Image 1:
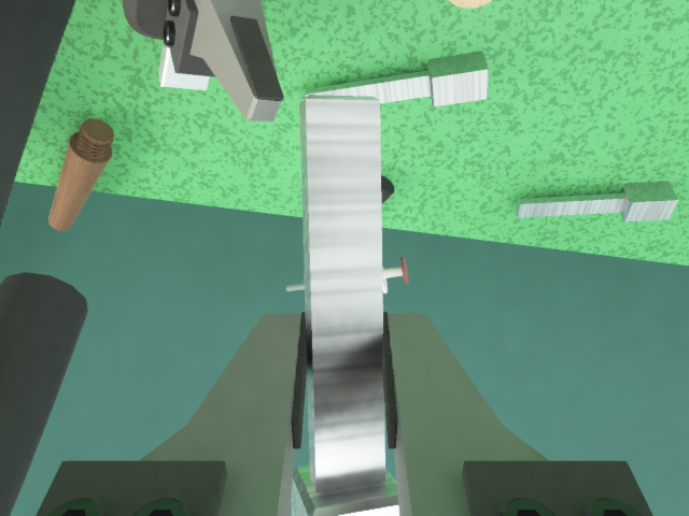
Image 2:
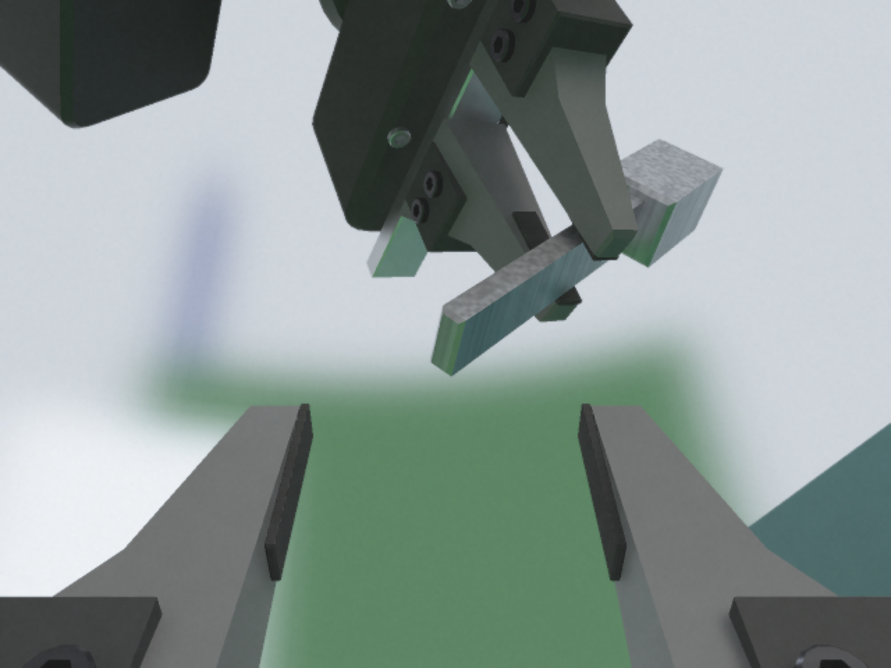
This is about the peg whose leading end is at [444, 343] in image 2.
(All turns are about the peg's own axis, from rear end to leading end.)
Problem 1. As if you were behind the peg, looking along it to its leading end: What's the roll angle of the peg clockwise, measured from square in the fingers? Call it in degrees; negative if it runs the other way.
16
